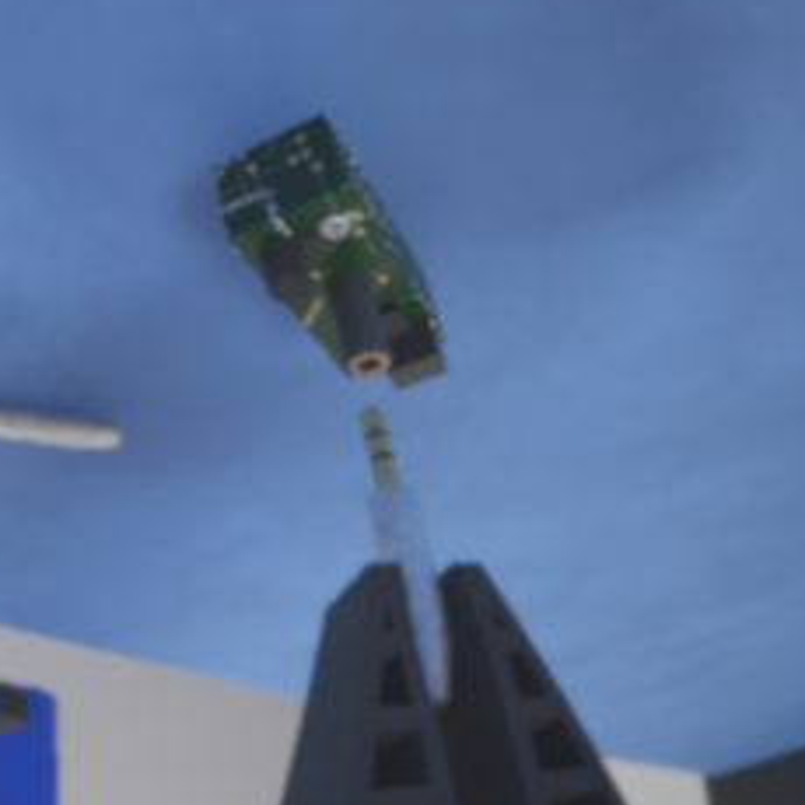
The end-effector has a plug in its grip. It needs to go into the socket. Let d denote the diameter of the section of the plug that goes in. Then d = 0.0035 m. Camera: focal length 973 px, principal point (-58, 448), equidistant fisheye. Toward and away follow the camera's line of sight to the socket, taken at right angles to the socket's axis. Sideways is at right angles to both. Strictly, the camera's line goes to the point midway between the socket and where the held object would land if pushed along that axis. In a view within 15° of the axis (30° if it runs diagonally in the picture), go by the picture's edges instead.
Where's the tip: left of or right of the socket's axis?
Left

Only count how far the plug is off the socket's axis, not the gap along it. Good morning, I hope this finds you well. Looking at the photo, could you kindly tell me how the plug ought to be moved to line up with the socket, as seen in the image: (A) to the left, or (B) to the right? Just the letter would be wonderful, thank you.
B

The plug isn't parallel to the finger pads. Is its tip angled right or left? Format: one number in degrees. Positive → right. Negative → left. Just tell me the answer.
0

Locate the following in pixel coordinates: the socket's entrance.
(369, 364)

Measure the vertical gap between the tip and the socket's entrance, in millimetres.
8 mm

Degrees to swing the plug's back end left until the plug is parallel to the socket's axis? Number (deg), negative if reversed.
1

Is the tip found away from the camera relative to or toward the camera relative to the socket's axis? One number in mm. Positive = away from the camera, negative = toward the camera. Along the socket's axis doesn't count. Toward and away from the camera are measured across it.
-1

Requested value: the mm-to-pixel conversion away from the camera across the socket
3.6

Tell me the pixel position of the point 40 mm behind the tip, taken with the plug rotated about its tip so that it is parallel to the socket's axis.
(422, 692)

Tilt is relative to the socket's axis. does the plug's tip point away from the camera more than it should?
yes

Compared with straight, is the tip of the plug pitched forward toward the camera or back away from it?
The tip is pitched back away from the camera.

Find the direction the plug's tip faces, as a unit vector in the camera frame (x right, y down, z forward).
[0.02, -0.84, 0.54]

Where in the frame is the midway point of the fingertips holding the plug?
(401, 586)

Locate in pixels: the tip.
(370, 410)

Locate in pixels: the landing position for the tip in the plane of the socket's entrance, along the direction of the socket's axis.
(359, 364)
